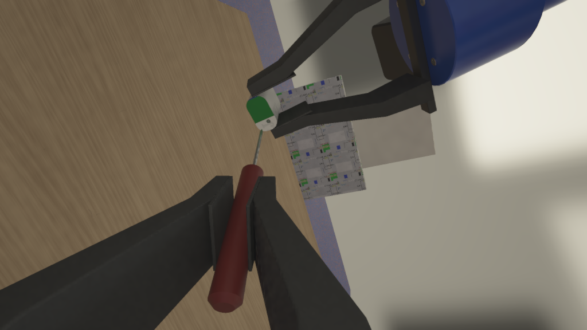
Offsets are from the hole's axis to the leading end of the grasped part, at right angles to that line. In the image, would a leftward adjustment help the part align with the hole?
No
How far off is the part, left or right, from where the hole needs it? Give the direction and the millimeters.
2.5 mm left
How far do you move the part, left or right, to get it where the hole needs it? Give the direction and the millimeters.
2.5 mm right
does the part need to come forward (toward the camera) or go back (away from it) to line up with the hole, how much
forward, 1.1 mm
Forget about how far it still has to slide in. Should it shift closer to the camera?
Yes
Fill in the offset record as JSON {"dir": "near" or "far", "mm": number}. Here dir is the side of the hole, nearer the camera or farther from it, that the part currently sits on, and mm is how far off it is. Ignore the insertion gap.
{"dir": "far", "mm": 1.1}
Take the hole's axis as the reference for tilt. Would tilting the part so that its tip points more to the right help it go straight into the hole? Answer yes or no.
yes
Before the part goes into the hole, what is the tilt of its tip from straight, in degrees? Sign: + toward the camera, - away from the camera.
+5.3°
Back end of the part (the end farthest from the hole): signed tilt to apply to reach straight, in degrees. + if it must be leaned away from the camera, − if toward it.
-5.3°
